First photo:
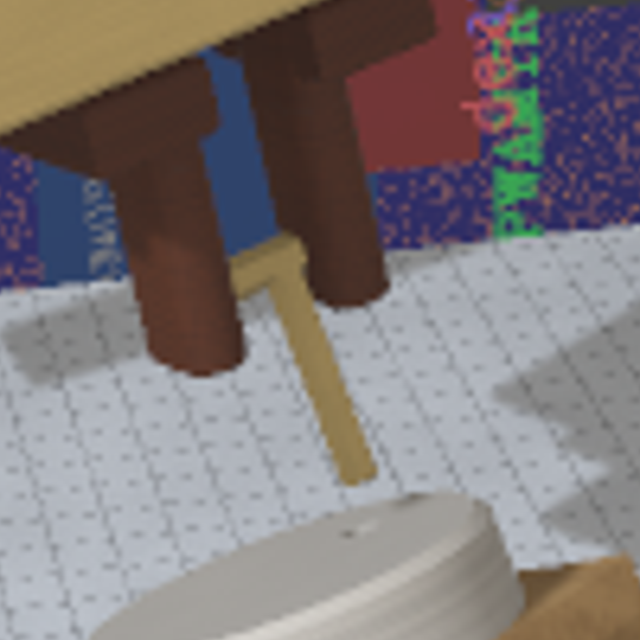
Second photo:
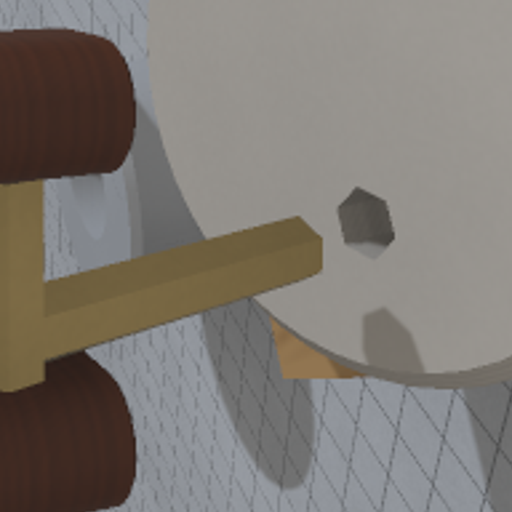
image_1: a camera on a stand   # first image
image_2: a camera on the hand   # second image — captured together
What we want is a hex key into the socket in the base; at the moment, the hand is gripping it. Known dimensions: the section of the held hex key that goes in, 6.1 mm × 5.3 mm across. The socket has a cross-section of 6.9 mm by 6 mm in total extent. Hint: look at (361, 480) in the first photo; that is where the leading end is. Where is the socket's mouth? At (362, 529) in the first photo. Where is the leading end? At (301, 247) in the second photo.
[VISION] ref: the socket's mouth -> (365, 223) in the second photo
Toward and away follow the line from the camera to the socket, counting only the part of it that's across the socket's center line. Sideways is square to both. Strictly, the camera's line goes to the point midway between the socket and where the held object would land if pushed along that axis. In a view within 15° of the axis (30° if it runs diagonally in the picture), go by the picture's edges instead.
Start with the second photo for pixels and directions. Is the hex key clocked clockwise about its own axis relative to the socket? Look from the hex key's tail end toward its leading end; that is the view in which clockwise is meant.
yes
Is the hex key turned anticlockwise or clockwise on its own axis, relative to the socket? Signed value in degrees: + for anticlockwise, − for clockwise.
-17
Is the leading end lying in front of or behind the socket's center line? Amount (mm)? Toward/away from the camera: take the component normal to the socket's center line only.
behind, 2.5 mm
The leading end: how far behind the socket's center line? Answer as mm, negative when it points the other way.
2.5
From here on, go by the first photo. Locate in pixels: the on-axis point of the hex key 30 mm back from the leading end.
(285, 281)
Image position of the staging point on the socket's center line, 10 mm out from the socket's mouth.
(337, 462)
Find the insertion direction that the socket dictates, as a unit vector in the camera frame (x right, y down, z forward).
[0.35, 0.93, 0.06]
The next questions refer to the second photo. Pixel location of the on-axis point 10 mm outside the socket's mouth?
(295, 243)
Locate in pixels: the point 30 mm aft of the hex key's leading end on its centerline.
(39, 323)
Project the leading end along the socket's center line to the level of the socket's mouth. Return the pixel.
(347, 234)
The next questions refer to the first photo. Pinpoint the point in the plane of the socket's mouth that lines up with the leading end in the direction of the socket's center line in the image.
(378, 524)
